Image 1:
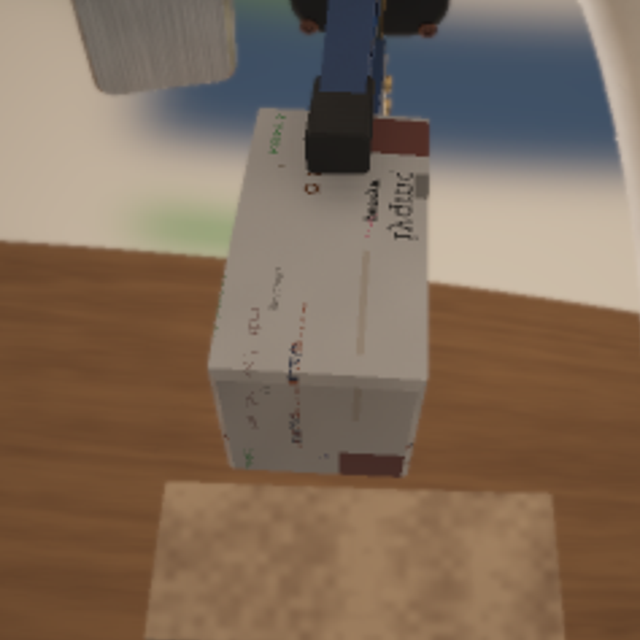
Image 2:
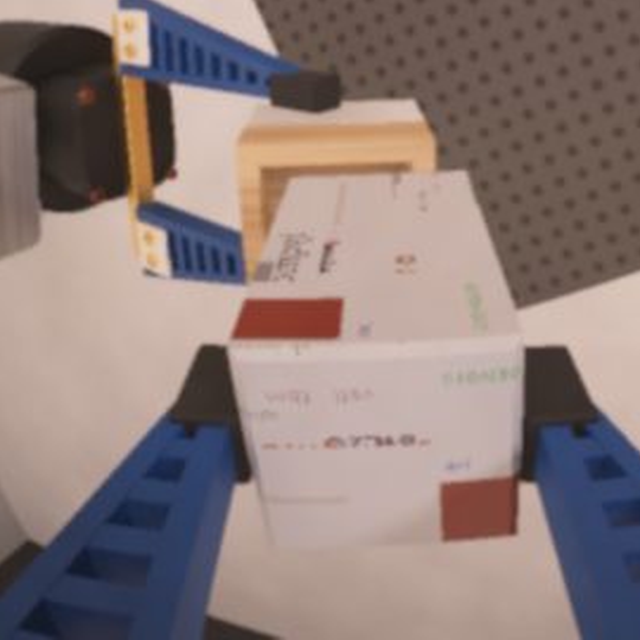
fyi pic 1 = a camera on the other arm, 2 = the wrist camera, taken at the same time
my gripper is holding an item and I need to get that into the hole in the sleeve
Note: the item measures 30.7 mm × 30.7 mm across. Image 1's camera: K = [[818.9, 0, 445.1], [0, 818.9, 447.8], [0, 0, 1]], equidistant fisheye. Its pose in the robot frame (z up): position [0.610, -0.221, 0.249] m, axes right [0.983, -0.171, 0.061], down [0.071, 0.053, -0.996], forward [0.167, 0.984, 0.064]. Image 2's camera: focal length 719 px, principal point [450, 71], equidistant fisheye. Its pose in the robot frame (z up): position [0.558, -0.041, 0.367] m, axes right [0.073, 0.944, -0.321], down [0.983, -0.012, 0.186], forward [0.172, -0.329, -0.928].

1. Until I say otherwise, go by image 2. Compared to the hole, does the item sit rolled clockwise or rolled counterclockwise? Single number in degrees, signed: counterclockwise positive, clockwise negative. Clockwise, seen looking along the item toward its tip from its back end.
+1
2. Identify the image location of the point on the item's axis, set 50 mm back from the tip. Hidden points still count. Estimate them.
[383, 418]
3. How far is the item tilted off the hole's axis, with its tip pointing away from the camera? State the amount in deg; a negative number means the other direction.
0
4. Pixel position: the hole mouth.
[338, 236]
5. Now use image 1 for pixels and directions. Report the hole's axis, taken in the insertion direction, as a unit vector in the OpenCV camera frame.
[0.03, 0.86, -0.52]
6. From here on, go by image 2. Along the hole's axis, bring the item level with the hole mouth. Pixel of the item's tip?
[374, 205]
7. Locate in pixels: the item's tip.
[382, 251]
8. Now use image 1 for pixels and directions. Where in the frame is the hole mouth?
[356, 564]
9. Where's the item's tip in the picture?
[316, 433]
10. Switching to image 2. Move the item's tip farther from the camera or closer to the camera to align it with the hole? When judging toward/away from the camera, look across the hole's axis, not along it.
Farther
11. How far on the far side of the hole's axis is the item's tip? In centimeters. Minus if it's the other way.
-0.6
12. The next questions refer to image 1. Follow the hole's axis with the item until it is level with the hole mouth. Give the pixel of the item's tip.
[307, 585]
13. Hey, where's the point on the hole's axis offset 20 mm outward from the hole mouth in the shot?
[360, 434]
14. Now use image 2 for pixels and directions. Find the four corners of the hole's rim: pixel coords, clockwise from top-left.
[260, 167], [411, 163], [413, 297], [271, 303]
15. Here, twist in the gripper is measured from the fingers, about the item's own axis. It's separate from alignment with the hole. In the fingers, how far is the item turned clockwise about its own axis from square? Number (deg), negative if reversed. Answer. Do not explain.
-3
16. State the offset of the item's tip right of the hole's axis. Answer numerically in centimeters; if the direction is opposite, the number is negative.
+0.8
